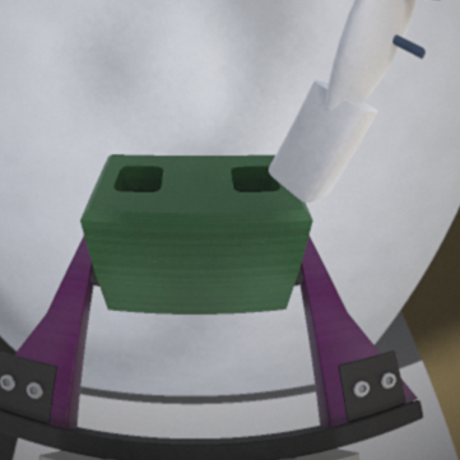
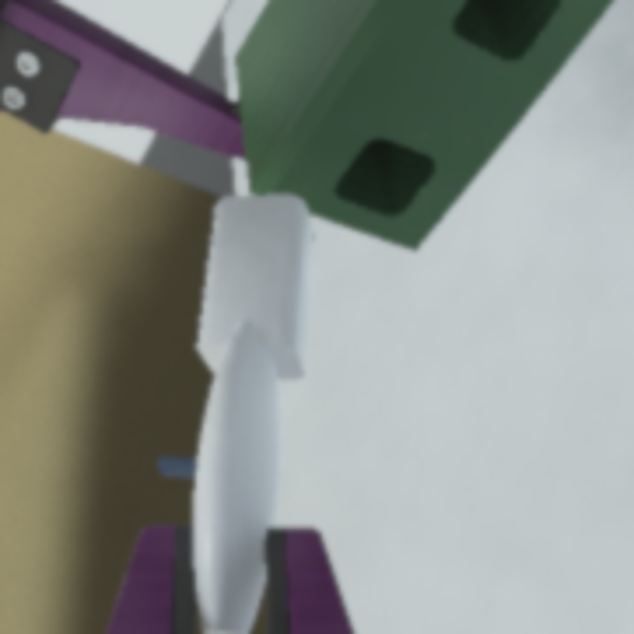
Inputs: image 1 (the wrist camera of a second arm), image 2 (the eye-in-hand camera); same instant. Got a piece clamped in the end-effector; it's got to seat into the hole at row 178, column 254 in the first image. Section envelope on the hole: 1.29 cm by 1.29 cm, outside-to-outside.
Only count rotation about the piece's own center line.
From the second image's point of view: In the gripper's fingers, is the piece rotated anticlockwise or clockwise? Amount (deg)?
12.7° anticlockwise
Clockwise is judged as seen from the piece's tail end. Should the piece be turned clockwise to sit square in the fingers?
Yes
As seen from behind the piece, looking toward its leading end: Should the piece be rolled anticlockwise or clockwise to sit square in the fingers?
Clockwise
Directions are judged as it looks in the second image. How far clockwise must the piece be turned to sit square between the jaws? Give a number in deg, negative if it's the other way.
12.7
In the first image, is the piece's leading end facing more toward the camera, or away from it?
Away
